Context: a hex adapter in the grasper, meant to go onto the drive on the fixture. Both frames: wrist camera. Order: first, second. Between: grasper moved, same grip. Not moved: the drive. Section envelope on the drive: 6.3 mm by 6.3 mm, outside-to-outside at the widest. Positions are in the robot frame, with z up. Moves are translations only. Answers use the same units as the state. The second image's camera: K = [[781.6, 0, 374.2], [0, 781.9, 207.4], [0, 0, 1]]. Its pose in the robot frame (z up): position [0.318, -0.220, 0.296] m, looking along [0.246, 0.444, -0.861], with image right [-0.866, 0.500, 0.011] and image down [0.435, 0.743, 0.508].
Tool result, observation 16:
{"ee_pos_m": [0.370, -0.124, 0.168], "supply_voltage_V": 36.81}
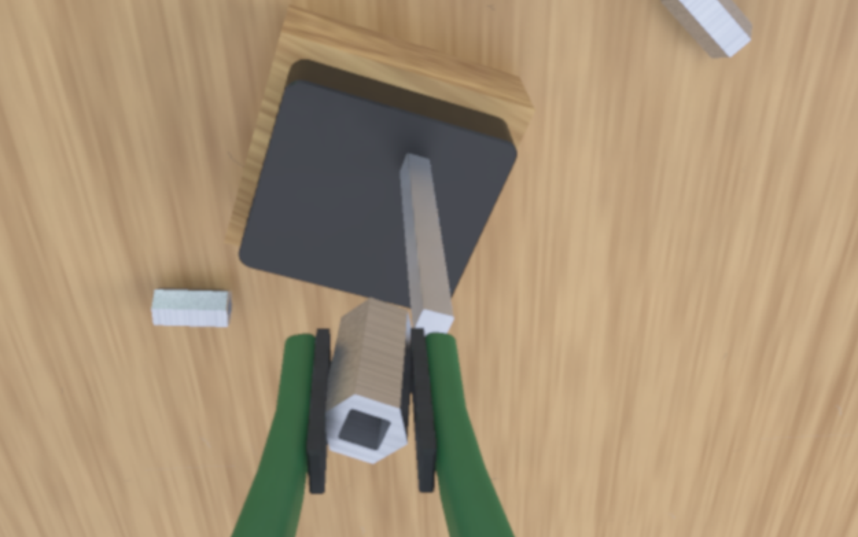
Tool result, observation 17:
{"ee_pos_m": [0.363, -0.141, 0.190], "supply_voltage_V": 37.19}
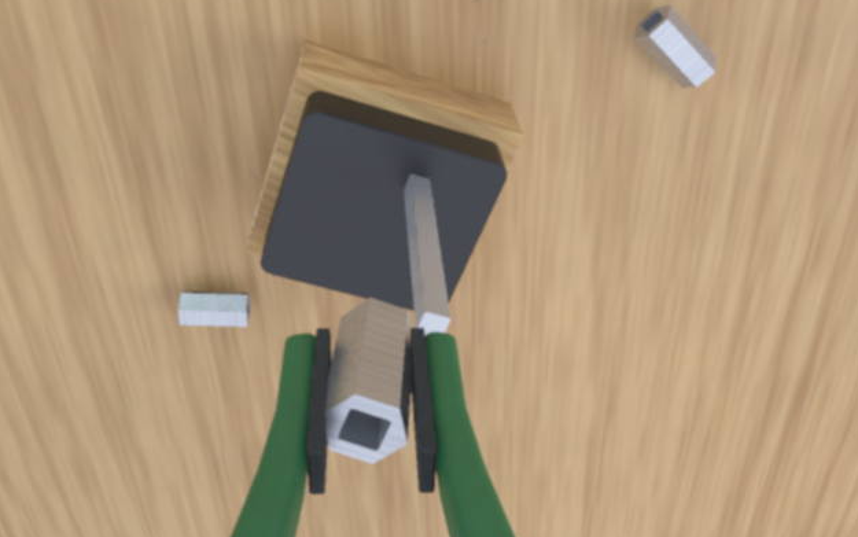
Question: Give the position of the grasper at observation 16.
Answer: [0.370, -0.124, 0.168]
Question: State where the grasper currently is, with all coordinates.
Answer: [0.363, -0.141, 0.190]
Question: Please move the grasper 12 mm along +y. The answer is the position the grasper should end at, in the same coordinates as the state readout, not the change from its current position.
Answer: [0.363, -0.129, 0.190]
